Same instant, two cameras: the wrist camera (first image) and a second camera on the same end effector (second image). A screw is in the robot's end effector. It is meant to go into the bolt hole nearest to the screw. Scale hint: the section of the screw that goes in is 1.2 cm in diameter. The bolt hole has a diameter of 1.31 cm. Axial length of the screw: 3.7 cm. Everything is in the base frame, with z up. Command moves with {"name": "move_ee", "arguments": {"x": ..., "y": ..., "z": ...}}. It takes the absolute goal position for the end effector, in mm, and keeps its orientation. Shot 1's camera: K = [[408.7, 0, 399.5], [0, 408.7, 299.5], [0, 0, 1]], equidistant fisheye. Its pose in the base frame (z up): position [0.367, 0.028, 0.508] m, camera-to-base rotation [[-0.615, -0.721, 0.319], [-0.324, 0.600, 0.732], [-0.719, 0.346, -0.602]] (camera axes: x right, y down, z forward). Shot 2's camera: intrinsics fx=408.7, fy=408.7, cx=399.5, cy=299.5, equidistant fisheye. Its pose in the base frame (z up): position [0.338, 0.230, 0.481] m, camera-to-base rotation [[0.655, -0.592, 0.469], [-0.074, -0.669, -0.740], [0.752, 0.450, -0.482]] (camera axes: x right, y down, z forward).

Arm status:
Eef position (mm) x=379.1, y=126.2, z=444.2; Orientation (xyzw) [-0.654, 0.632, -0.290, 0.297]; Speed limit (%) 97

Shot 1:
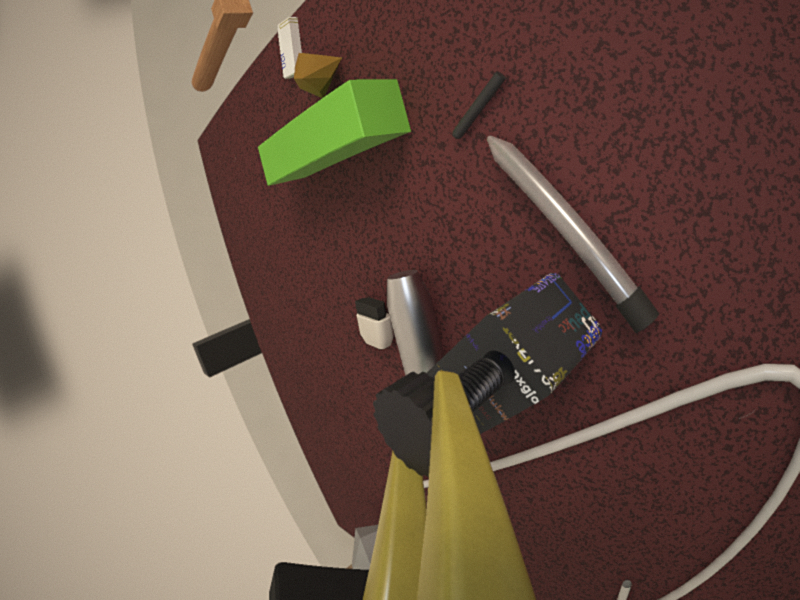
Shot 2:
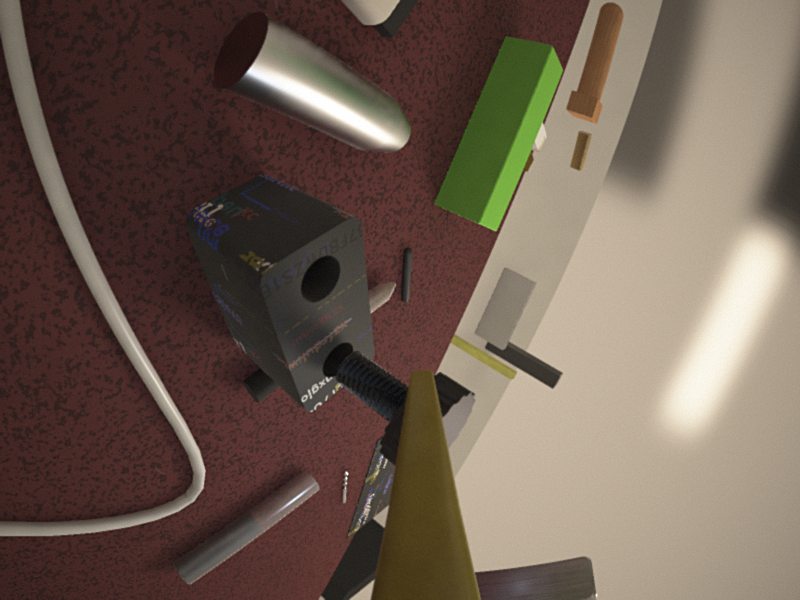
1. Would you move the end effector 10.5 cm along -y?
{"name": "move_ee", "arguments": {"x": 379.1, "y": 21.2, "z": 444.2}}

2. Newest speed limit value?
97%

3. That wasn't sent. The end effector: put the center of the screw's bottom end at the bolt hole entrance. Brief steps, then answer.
Now at x=379.1, y=126.2, z=444.2
Move by x=-0.4, y=0.0, z=-4.2
x: 379.1 - 0.4 = 378.7
y: 126.2 + 0.0 = 126.2
z: 444.2 - 4.2 = 440.0
So: {"name": "move_ee", "arguments": {"x": 378.7, "y": 126.2, "z": 440.0}}
